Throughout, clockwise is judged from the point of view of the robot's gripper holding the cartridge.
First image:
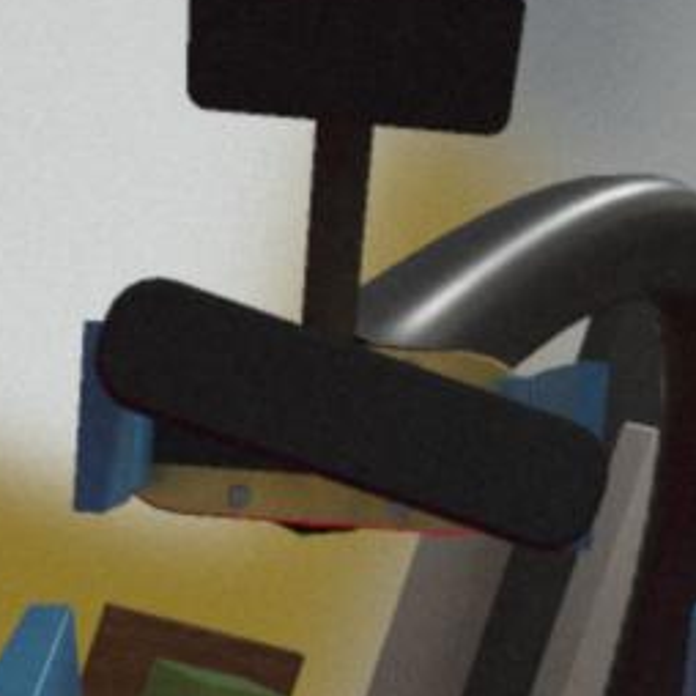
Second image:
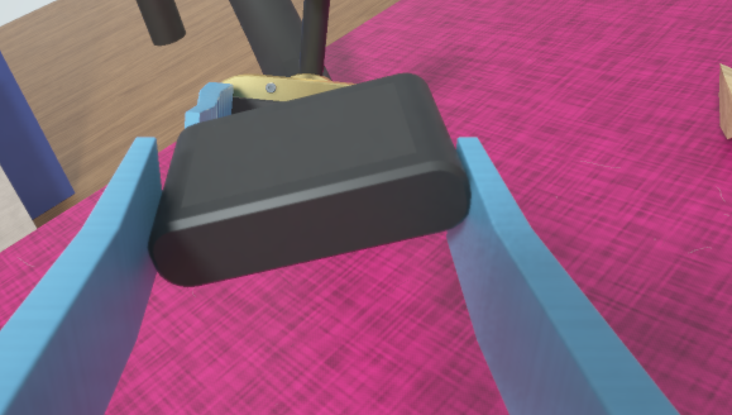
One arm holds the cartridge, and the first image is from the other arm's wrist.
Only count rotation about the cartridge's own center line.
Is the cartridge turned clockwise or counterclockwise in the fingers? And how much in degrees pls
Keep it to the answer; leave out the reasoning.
counterclockwise, 15°
